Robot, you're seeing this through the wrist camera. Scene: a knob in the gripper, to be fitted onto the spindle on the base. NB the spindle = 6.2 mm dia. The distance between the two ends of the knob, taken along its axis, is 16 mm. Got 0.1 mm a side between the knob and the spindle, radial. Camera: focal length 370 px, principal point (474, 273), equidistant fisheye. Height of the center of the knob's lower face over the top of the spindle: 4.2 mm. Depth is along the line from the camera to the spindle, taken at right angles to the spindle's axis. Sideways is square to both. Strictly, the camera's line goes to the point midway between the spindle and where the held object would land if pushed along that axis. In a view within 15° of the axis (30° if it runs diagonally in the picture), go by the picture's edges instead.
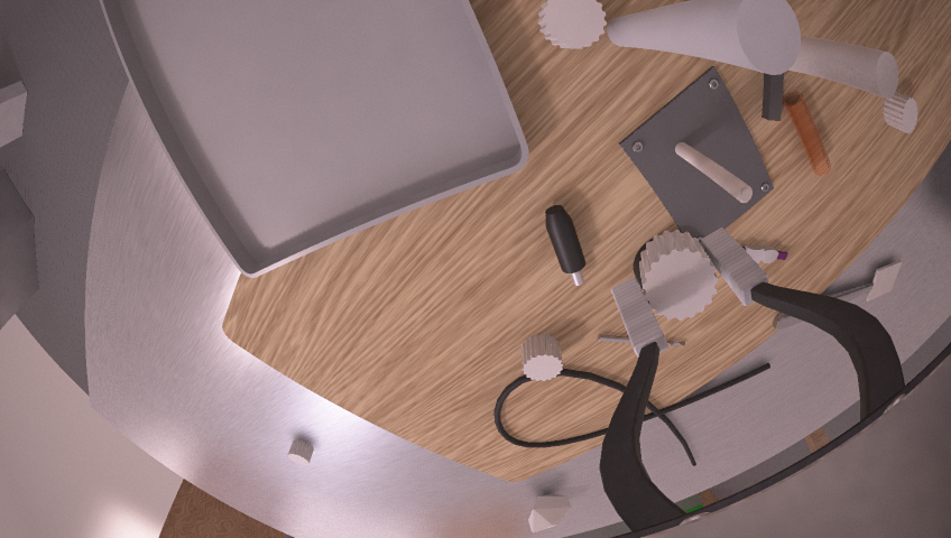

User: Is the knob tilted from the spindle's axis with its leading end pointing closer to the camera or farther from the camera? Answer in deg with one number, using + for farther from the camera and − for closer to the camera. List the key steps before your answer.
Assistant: Leading end at (672, 263)
10 mm back along its center line: (677, 276)
If it were straight, that would be at (685, 281)
The difference has a component of 7.6 px closer to the camera
At about 2.43 px/mm, that's 7.6 / 2.43 = 3.1 mm
Its back end leans asin(3.1 / 10) = 18° that way, so its leading end points farther from the camera
Answer: +18

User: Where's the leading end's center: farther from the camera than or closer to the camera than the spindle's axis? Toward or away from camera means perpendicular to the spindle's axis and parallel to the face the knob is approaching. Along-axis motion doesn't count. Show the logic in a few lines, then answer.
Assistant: Leading end at (672, 263), spindle at (746, 195)
Gap along the axis ≈ 4.2 mm
Pushed straight on, it lands at (667, 256)
Its miss has a component of 17.4 px closer to the camera
Scale that way ≈ 2.32 px/mm
Offset = 17.4 / 2.32 = 7.5 mm
Answer: closer
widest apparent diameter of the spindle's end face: 14 px
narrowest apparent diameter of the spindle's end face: 10 px
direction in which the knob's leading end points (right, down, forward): [0.33, -0.42, 0.85]
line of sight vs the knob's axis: 25°
